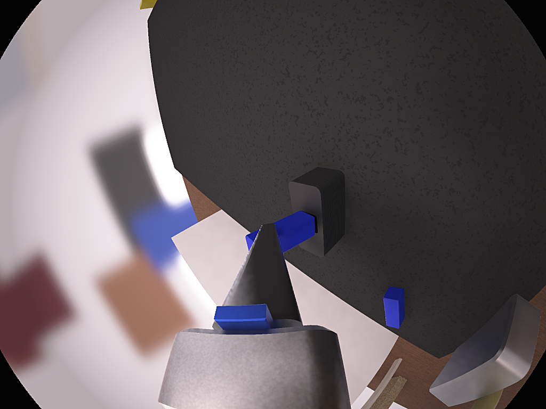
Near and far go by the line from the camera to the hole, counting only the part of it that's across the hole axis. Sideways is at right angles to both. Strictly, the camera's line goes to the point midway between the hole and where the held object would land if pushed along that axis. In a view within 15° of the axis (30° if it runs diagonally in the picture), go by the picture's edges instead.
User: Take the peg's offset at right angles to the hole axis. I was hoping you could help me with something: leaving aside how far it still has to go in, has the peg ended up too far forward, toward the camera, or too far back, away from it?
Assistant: forward
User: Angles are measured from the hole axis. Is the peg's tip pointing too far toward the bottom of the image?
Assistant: Yes
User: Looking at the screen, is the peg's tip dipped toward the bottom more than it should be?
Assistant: Yes
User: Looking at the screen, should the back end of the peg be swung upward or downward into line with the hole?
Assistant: downward
